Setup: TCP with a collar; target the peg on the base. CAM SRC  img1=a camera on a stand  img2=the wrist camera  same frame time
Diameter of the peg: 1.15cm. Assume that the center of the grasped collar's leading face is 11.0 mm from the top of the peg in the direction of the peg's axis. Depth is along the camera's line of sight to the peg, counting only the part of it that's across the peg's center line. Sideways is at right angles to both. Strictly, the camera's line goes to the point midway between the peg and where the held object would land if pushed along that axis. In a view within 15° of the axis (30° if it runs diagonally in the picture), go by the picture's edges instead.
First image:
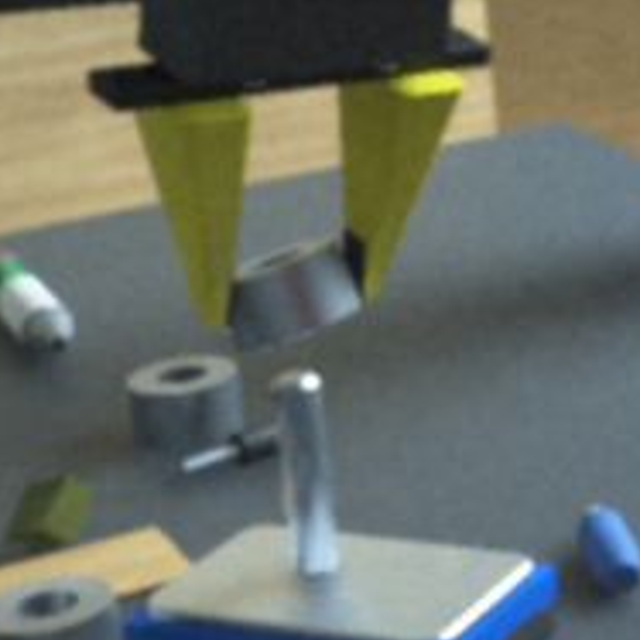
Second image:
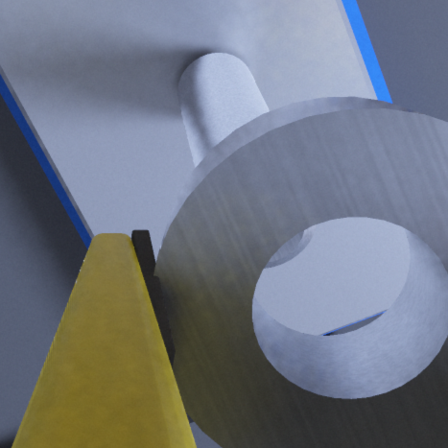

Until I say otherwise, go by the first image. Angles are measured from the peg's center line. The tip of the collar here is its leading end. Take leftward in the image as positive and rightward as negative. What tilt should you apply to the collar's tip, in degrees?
14°
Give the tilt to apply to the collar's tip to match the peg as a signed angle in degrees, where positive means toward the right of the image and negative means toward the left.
-14°
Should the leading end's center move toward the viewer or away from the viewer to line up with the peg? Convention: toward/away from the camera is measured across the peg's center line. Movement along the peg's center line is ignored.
toward
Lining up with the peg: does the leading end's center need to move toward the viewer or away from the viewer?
toward
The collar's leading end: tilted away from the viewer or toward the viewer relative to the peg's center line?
toward
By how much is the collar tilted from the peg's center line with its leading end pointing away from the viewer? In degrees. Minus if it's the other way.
-10
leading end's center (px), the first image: (298, 328)
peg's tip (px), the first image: (294, 376)
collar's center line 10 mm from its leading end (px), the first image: (284, 290)
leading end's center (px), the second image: (326, 262)
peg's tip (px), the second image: (266, 230)
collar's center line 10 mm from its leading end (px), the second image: (338, 286)
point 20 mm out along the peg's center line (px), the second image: (301, 326)
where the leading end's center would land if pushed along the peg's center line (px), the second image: (304, 214)
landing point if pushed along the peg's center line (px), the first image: (304, 370)
